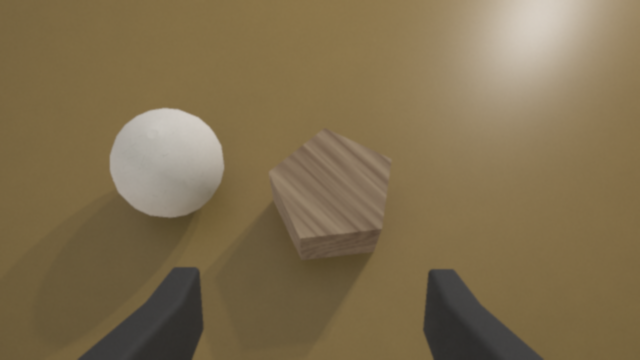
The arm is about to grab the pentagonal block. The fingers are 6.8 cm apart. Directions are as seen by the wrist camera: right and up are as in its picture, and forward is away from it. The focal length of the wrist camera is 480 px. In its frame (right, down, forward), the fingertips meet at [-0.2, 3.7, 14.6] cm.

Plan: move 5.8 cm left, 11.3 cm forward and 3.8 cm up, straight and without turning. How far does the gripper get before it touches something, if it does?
About 11.2 cm

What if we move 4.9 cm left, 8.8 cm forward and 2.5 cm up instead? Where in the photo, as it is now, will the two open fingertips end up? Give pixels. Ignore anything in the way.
[144, 204] and [284, 205]

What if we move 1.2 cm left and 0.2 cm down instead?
[162, 307] and [386, 309]

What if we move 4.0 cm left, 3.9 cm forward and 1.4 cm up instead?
[121, 237] and [299, 239]

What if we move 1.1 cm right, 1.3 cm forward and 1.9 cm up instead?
[245, 232] and [451, 234]

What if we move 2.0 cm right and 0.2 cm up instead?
[268, 294] and [491, 296]

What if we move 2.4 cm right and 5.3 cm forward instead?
[291, 268] and [455, 269]

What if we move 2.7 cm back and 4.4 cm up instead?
[175, 150] and [448, 153]

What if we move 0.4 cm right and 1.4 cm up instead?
[215, 255] and [439, 257]
